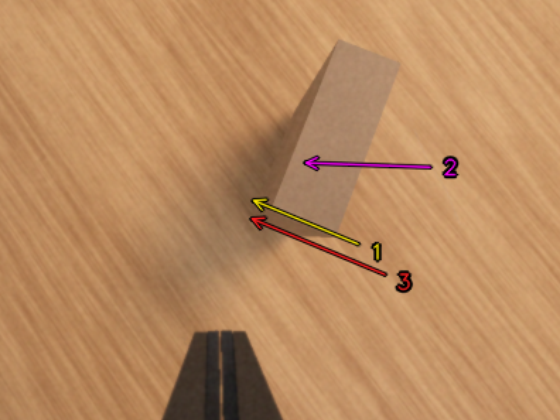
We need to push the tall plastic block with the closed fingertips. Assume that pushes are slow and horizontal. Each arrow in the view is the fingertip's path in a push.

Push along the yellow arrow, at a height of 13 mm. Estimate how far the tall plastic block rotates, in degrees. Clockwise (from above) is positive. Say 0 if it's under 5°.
44
